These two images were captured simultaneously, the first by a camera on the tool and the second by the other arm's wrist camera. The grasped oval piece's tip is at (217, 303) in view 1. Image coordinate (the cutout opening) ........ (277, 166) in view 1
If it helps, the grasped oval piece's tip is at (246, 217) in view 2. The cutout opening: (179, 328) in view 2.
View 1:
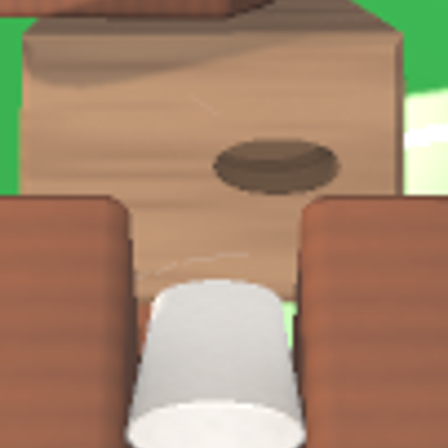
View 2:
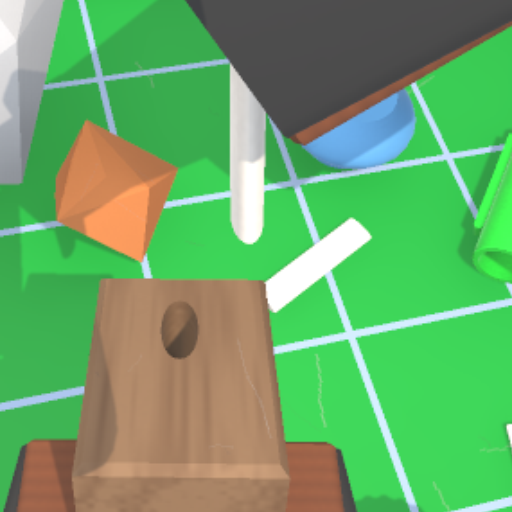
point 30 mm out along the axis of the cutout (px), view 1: (307, 246)
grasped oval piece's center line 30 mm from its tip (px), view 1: (215, 411)
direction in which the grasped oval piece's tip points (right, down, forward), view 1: [0.03, 0.13, 0.99]
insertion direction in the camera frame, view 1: [0.00, 0.08, 1.00]
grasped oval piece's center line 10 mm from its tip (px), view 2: (247, 114)
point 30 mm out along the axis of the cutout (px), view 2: (181, 54)
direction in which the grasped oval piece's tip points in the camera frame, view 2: [0.05, 0.80, 0.60]
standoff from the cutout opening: 17.1 mm
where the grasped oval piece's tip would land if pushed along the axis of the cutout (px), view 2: (237, 360)
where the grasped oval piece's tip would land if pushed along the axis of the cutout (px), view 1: (211, 250)

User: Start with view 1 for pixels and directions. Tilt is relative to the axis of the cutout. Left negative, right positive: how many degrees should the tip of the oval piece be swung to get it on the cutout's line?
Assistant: -2°

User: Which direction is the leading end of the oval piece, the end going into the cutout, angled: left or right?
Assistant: right

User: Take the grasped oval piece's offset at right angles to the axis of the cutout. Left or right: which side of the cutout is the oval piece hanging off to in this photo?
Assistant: left

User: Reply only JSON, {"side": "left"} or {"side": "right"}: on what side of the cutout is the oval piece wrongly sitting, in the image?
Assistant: {"side": "left"}

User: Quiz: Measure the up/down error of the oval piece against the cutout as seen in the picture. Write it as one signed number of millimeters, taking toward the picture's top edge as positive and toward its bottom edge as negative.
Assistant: -5.8 mm

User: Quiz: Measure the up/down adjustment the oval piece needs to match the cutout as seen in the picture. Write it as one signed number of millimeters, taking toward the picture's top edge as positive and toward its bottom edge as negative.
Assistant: +5.8 mm

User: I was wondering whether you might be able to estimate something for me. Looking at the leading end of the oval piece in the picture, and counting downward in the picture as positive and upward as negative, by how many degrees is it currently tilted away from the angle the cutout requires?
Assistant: +3°

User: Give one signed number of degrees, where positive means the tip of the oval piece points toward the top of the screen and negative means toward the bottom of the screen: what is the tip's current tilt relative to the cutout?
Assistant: -3

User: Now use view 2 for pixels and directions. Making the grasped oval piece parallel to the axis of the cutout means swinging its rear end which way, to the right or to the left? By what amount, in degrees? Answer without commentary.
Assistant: right, 3°

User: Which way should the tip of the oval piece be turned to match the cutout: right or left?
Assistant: Left

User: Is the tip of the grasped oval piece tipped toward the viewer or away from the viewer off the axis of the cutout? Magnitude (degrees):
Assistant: away, 2°
